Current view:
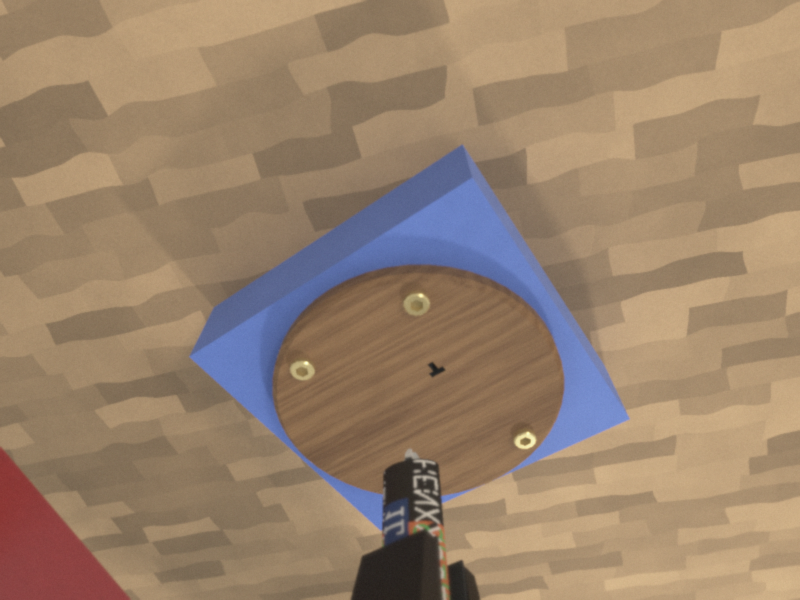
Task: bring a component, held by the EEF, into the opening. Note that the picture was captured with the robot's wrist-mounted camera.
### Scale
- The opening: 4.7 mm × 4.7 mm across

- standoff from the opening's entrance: 37.7 mm
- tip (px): [410, 451]
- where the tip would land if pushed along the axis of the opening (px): [408, 349]
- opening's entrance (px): [434, 368]
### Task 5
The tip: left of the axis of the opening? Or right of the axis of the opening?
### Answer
left
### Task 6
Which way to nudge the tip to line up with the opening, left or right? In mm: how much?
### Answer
right, 7.0 mm
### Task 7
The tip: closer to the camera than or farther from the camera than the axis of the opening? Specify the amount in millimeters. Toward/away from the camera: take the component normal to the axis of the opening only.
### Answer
closer, 7.0 mm
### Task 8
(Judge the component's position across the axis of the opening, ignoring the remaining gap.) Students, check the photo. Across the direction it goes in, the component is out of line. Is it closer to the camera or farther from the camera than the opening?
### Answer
Closer
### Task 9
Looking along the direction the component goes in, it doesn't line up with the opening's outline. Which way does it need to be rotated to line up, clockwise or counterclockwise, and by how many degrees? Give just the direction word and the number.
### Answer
counterclockwise 19.8
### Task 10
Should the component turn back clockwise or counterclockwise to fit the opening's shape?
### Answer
counterclockwise
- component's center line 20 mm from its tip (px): [412, 530]
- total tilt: 1.2°
